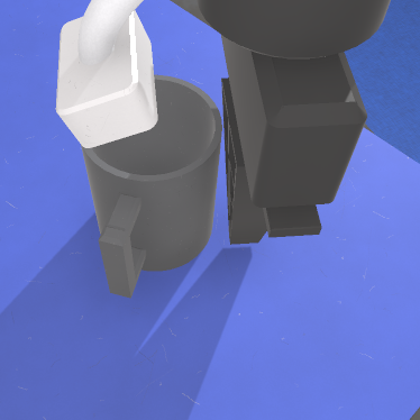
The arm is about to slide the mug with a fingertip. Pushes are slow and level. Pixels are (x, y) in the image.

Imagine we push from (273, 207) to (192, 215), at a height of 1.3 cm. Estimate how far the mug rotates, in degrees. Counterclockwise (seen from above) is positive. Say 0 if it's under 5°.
0

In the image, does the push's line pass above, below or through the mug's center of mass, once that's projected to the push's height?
Through it

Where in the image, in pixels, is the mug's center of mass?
(150, 192)

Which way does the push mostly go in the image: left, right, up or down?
left
